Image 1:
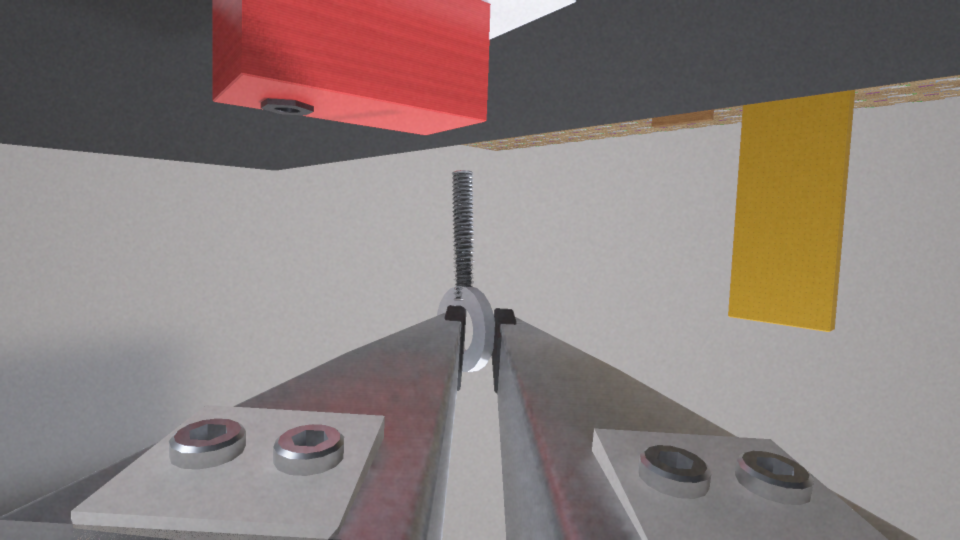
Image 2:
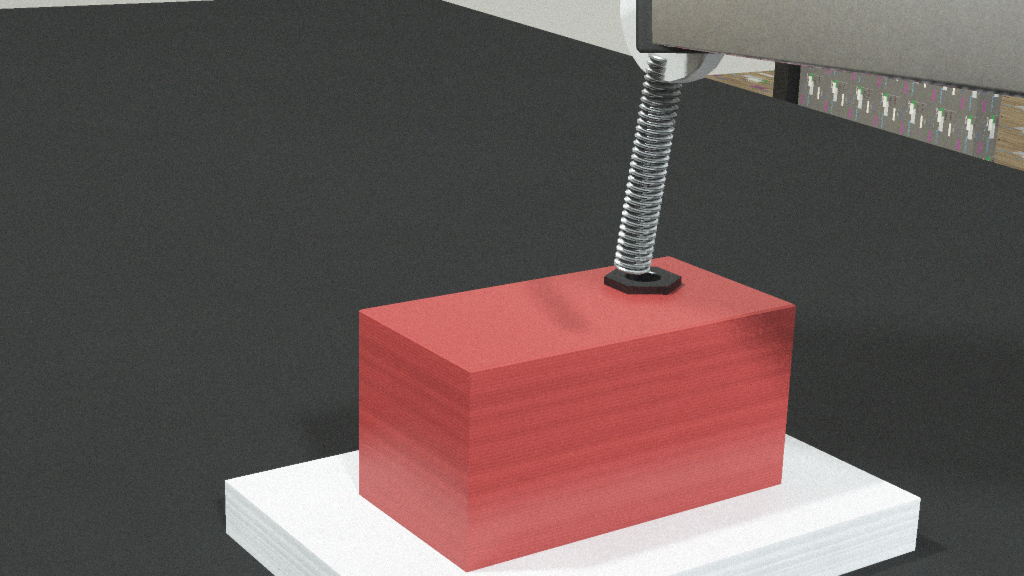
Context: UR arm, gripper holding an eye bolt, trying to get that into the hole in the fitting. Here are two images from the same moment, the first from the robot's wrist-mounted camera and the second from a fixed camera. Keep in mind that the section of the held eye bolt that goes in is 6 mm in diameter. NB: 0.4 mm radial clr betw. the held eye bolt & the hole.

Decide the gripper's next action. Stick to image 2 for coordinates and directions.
Swing the eye bolt's back end 6 degrees left and 4 degrees farther from the camera, pivoting on its tip. Shift the eye bolt 2.0 mm right and 52.8 mm farther from the camera. Then guide it straight in.
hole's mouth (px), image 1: (287, 110)
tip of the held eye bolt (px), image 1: (462, 172)
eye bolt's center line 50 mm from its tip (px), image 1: (464, 358)
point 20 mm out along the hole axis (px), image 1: (286, 179)
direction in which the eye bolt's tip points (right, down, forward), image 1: [-0.01, -1.00, 0.05]
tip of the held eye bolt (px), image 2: (631, 267)
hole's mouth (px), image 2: (643, 276)
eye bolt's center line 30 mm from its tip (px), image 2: (662, 84)
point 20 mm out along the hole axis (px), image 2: (648, 173)
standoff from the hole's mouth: 17.1 mm
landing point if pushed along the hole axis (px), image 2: (626, 369)
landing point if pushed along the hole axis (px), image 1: (464, 108)
